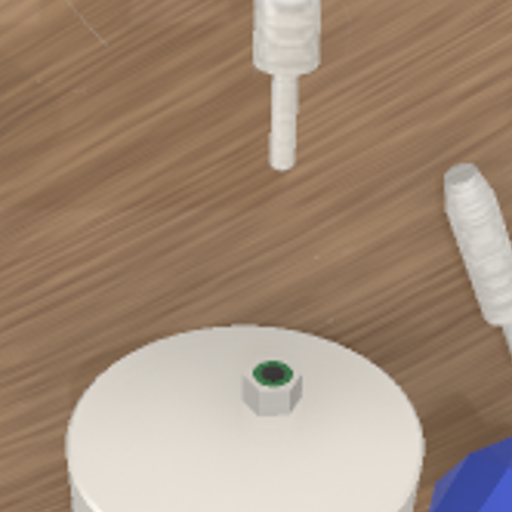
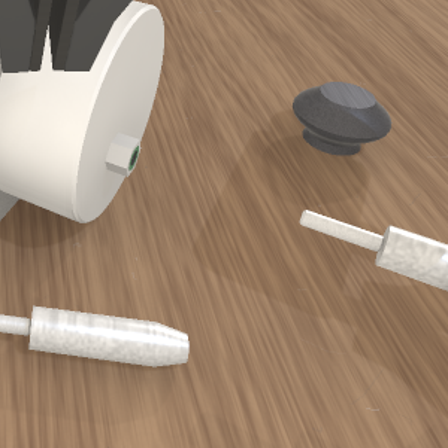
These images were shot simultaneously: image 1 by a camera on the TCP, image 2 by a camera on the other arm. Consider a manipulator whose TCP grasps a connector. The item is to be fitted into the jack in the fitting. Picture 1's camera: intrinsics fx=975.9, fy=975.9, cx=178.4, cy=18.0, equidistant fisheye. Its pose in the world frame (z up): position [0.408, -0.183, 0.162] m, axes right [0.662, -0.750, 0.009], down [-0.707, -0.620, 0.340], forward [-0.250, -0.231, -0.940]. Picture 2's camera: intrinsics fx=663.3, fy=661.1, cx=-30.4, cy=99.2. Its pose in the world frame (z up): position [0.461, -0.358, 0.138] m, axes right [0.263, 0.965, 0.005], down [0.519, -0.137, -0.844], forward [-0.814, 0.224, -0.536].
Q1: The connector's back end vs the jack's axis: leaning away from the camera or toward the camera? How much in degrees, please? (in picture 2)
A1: Toward, 0.2°
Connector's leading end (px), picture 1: (282, 166)
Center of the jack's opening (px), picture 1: (272, 373)
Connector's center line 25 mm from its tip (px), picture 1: (287, 19)
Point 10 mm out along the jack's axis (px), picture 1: (275, 331)
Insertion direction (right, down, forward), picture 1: [0.02, 0.94, 0.34]
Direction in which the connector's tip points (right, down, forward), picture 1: [0.01, 0.94, 0.34]
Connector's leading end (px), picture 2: (301, 216)
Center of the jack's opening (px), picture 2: (133, 158)
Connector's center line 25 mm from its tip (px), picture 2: (416, 256)
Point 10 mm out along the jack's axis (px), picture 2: (169, 170)
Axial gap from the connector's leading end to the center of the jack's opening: 43.6 mm
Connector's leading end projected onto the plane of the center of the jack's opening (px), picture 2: (133, 158)
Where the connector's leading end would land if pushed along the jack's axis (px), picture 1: (273, 373)
